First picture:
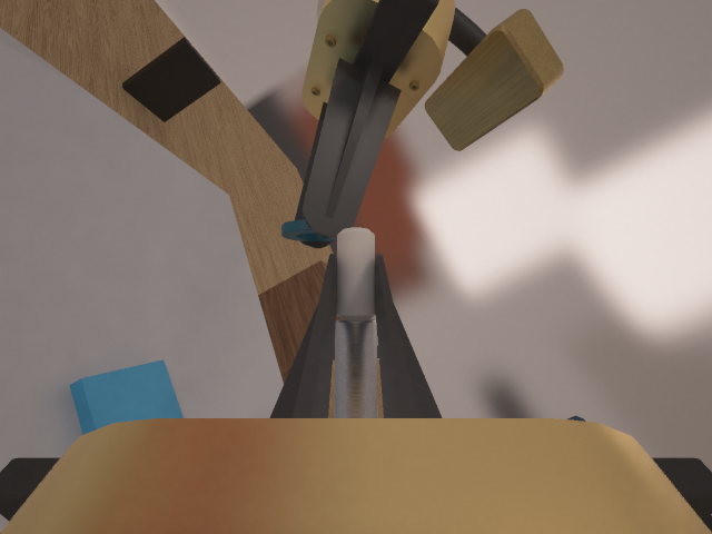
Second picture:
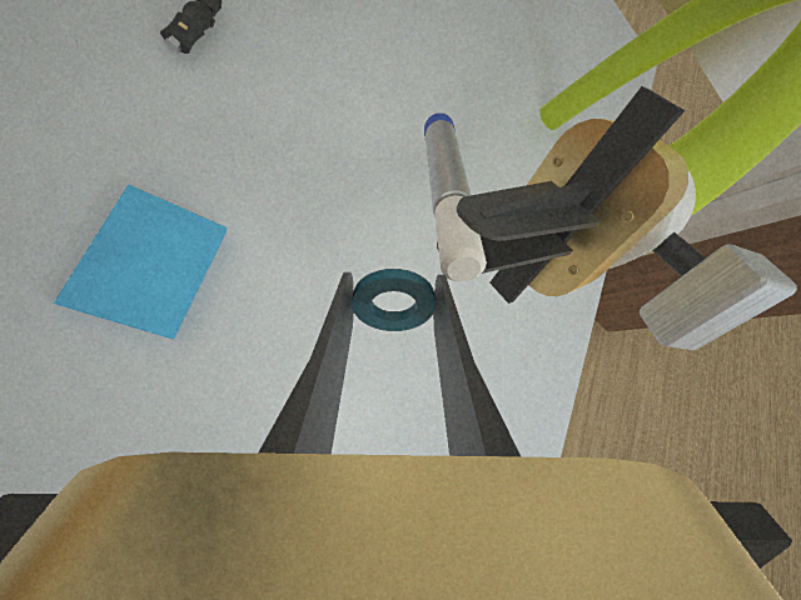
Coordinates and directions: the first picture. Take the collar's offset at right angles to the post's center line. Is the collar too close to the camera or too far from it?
Too far
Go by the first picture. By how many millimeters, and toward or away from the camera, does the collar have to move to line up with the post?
19 mm toward the camera.
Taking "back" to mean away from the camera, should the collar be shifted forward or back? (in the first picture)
forward
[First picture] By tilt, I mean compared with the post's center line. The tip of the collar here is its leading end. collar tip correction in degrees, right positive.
-2
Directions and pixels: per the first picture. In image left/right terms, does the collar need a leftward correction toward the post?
No
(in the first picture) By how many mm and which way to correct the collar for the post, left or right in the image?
18 mm right
